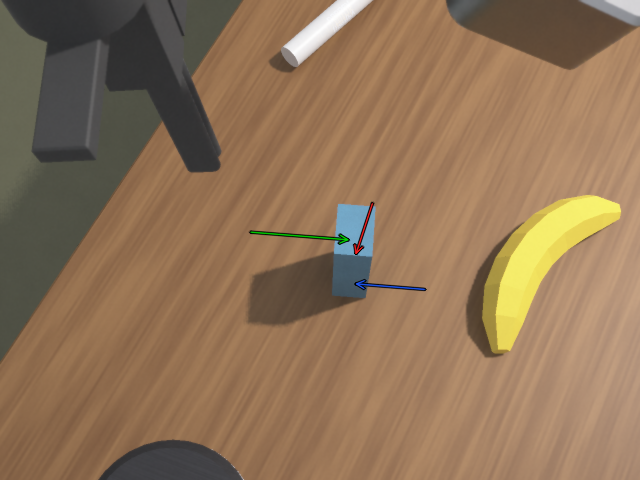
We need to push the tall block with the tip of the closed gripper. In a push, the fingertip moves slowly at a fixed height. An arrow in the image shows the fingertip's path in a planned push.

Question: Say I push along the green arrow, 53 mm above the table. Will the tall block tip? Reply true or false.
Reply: true

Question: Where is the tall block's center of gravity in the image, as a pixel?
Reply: (352, 253)
